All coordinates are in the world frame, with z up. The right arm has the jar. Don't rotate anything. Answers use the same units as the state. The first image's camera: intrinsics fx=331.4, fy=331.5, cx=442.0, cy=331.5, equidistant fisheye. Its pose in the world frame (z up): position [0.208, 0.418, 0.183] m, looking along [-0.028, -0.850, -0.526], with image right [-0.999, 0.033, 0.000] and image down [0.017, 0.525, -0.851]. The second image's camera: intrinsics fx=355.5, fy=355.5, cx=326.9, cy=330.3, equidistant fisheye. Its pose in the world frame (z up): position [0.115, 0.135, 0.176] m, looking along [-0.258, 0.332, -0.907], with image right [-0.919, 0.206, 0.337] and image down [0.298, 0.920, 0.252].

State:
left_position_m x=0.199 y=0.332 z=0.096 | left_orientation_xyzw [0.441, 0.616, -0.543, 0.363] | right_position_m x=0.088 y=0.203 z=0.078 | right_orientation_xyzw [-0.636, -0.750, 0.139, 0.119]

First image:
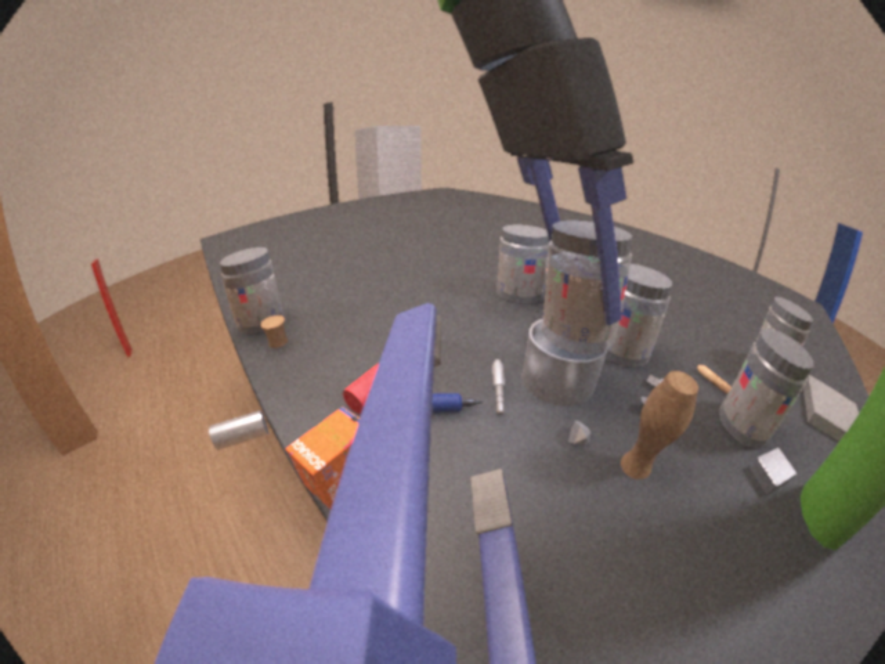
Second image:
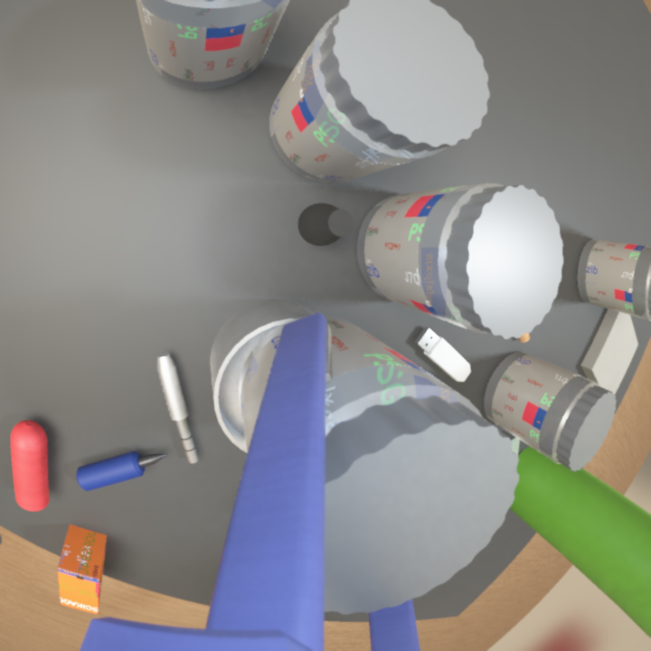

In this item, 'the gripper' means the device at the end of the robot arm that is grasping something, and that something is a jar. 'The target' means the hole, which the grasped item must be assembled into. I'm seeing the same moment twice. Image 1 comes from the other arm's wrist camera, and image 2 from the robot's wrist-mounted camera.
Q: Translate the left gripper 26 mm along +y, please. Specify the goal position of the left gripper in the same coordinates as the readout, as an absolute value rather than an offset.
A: x=0.199 y=0.358 z=0.096
